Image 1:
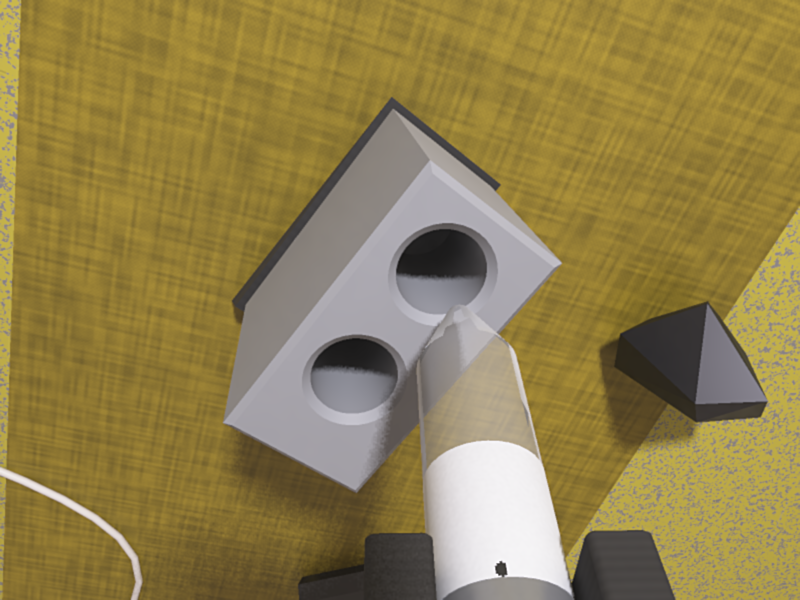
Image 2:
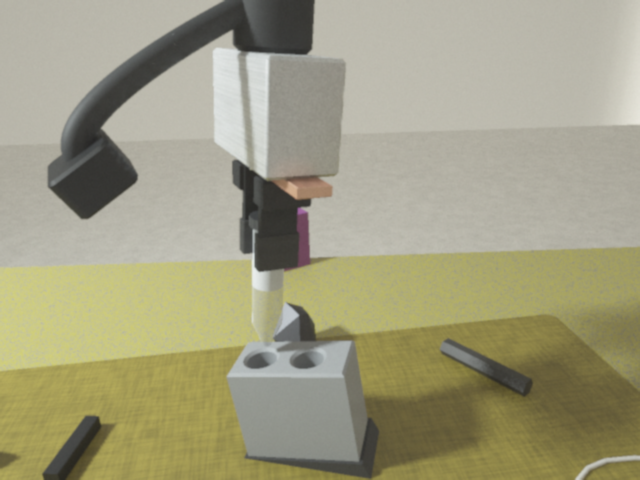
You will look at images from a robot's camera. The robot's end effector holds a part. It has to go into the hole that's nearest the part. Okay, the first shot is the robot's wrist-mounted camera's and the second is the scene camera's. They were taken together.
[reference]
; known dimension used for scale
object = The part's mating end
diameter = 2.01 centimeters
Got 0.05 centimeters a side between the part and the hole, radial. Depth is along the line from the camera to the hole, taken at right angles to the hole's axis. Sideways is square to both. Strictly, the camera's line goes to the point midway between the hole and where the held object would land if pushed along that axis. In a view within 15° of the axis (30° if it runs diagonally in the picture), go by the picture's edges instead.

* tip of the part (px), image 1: x=458, y=313
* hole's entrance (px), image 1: x=443, y=276
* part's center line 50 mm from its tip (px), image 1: x=486, y=502
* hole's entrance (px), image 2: x=261, y=358
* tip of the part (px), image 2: x=266, y=344
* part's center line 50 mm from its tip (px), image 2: x=268, y=278
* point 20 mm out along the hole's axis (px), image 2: x=255, y=332
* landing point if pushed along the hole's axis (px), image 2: x=268, y=353
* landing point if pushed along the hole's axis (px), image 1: x=452, y=300
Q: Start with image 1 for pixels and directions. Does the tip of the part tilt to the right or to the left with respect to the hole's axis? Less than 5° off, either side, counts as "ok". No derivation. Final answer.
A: right
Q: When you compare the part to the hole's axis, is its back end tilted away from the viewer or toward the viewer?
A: away
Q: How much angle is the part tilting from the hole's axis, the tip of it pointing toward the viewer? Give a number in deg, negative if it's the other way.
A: 8
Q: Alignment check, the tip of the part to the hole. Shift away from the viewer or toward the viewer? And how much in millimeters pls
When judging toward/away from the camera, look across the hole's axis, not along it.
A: toward, 6.6 mm
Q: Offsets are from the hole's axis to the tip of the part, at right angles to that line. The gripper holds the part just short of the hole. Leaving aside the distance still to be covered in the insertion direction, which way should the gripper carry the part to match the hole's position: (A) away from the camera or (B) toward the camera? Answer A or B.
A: B
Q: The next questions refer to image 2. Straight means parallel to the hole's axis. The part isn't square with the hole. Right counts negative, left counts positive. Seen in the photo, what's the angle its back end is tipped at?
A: -12°
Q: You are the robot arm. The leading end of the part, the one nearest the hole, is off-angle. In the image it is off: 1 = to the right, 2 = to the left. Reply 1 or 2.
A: 2
